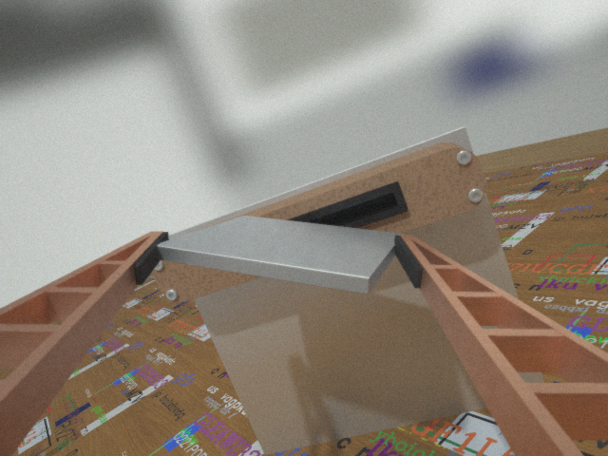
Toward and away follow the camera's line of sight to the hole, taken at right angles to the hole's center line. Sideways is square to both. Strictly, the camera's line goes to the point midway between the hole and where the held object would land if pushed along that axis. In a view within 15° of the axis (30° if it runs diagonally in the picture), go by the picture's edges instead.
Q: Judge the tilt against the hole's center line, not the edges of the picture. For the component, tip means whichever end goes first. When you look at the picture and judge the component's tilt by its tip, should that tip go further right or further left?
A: The tip should go further left.
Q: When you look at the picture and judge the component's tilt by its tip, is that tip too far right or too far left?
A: The tip is too far right.
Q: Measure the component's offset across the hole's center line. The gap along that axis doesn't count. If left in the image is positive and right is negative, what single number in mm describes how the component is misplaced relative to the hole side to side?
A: -1.1 mm
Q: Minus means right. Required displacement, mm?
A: 1.1 mm
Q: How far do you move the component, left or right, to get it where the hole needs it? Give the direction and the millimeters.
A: 1.1 mm left
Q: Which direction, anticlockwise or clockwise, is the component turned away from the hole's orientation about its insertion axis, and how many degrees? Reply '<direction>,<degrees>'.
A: clockwise,23
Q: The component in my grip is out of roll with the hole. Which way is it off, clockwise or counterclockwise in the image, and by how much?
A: Clockwise, by 23°.
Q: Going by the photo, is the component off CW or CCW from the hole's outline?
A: It's off 23° CW.
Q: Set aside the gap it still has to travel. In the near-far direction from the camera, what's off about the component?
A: It's too near the camera.
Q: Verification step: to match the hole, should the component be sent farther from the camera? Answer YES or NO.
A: YES
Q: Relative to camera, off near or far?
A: Near
